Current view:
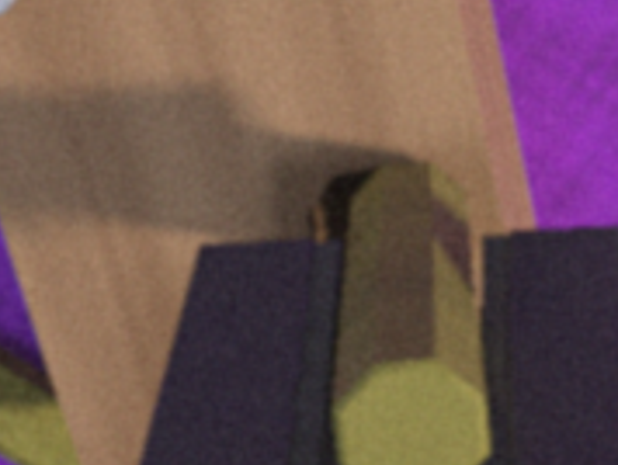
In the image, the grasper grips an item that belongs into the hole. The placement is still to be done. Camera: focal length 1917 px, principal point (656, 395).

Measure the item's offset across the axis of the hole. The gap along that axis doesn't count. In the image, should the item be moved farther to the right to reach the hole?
No
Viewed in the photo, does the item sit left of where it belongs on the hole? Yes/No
No
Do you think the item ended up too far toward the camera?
Yes
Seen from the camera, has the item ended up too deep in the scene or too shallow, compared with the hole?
Too shallow
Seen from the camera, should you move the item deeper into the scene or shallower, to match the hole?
Deeper
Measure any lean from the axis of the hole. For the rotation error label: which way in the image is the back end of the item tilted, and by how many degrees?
Right, 2°
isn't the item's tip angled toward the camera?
no
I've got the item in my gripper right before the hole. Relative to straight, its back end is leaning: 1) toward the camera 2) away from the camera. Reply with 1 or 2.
1
